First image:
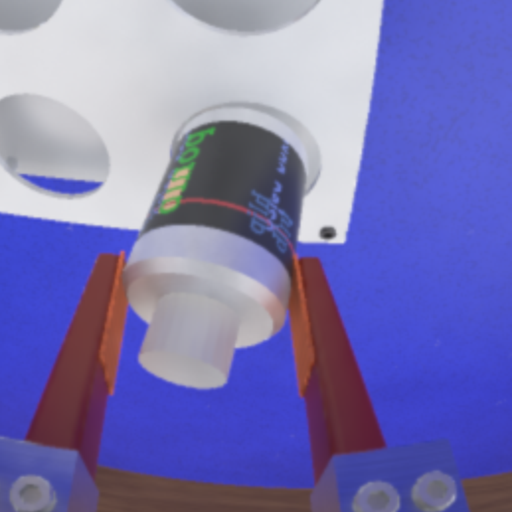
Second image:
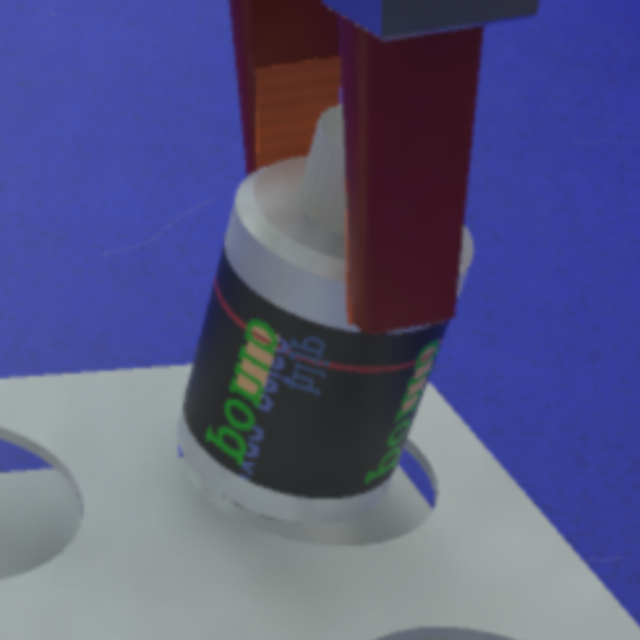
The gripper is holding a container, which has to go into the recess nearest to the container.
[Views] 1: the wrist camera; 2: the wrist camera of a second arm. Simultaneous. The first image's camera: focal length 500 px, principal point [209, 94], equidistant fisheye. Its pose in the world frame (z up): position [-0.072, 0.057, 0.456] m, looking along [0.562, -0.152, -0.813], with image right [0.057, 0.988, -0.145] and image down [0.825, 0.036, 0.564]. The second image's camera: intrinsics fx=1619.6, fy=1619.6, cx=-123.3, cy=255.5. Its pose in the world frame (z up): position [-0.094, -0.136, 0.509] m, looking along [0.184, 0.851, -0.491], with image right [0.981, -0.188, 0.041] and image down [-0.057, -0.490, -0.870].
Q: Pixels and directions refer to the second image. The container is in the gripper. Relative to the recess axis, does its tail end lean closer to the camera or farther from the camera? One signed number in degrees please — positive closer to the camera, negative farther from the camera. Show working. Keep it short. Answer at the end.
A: Leading end at [280, 459]
30 mm back along its center line: [329, 299]
If it were straight, that would be at [314, 289]
The difference has a component of 6.1 px closer to the camera
At about 3.39 px/mm, that's 6.1 / 3.39 = 1.8 mm
Its tail end leans asin(1.8 / 30) = 3° that way, so its leading end points farther from the camera
Answer: +3
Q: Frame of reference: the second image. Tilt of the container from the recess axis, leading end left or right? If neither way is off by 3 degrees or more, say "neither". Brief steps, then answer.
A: Leading end at [280, 459]
30 mm back along its center line: [329, 299]
If it were straight, that would be at [314, 289]
The difference has a component of 16.5 px right
At about 7.28 px/mm, that's 16.5 / 7.28 = 2.3 mm
Its tail end leans asin(2.3 / 30) = 4° that way, so its leading end points left
Answer: Left
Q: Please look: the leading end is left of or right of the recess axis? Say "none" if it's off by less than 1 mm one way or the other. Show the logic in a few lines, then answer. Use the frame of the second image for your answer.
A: Leading end at [280, 459], recess at [306, 463]
Gap along the axis ≈ 1.5 mm
Pushed straight in, it lands at [278, 467]
Its miss has a component of 26.7 px left
Scale that way ≈ 6.79 px/mm
Offset = 26.7 / 6.79 = 3.9 mm
Answer: Left
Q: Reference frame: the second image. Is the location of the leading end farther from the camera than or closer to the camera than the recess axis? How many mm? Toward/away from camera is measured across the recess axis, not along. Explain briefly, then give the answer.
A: The second image: leading end at [280, 459], recess at [306, 463]
The first image: leading end at [243, 154], recess at [245, 164]
Let g be the gap along the axis, d the offset away from the second image's camera, and s the offset to the right in the second image
s ≈ -3.9 mm
In the second image it looks -0.2 mm out along the axis: 0.82 g + 0.57 d + 0.01 s = -0.2
In the first image it looks -0.7 mm across the axis (right is positive): 0.92 d - 0.4 s = -0.7
Solving: g = 1.5 mm, d = -2.5 mm
Answer: Closer, 2.5 mm
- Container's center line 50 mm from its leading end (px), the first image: [192, 336]
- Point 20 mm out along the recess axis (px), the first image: [236, 223]
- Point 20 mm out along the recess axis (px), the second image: [329, 354]
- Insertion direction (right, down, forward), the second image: [-0.04, 0.87, 0.49]
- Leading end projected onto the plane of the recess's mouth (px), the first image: [244, 150]
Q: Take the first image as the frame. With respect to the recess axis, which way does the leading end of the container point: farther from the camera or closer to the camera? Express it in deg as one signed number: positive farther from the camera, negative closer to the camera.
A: -3
